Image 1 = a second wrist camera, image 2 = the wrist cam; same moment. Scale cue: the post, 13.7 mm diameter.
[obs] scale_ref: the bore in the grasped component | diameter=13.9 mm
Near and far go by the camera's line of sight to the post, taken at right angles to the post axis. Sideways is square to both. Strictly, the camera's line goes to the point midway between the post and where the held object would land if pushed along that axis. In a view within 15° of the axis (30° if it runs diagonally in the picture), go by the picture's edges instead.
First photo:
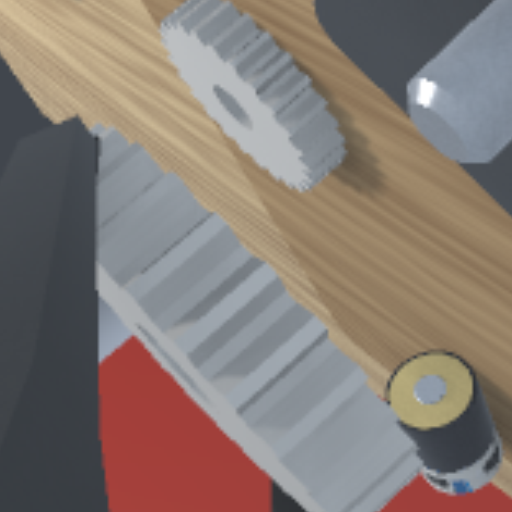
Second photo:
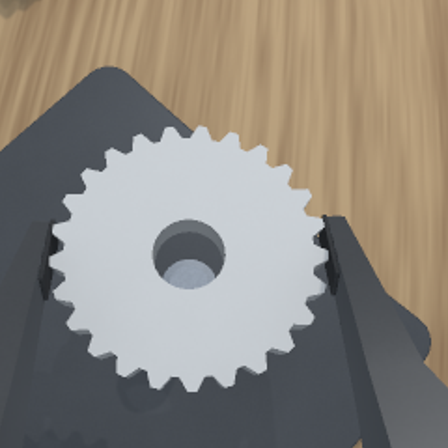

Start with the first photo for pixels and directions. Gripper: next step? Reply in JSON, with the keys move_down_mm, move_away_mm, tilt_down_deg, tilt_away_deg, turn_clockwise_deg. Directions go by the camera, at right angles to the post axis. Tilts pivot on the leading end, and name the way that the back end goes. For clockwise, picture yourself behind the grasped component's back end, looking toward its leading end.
{"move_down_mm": 0.0, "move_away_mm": 0.0, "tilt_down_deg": 0, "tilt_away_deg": 0, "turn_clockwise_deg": 0}
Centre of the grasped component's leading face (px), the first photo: (251, 303)
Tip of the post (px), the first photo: (437, 132)
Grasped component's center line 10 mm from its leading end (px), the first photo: (184, 361)
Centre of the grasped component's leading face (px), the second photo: (188, 263)
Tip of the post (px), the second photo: (189, 284)
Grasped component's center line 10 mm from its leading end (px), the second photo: (188, 255)
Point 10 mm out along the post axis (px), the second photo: (188, 278)
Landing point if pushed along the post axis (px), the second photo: (189, 284)
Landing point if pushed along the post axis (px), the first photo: (437, 132)
